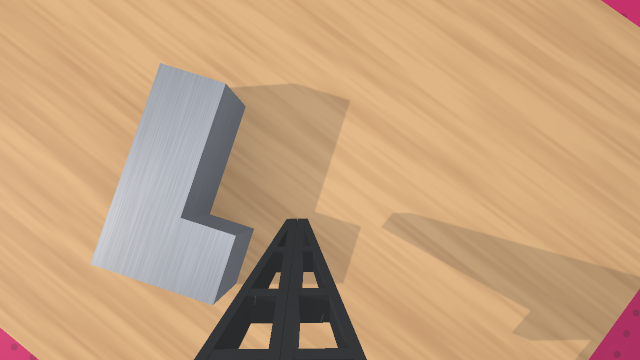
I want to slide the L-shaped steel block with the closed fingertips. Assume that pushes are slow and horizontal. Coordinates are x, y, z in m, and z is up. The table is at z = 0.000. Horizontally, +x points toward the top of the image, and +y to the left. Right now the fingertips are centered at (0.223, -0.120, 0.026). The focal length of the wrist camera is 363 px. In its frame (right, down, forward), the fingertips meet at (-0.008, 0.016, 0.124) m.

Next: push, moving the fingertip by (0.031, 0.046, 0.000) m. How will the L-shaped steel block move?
It slides, and turns counterclockwise by about 25° (seen from above).

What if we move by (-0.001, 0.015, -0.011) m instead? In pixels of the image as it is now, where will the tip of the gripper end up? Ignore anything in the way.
(259, 227)

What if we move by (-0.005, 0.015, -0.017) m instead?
(263, 235)
